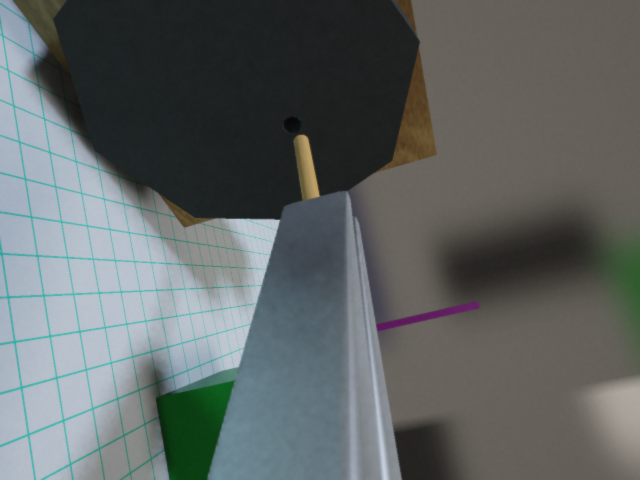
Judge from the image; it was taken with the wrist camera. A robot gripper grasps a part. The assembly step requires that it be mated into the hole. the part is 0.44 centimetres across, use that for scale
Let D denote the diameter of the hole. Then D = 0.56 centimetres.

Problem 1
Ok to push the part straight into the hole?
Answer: No. Swing the part's rear end 4 degrees left and 3 degrees to the far side, pivoting on its leading end. Move the part 2.4 mm left and 2.2 mm to the near side. Then guide it straight in.
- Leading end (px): (301, 141)
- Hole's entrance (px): (292, 125)
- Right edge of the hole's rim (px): (301, 125)
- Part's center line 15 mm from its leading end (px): (306, 170)
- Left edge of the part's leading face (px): (293, 141)
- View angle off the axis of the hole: 31 degrees
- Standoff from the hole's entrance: 5.5 mm
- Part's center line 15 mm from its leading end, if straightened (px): (302, 172)
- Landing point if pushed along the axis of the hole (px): (300, 131)
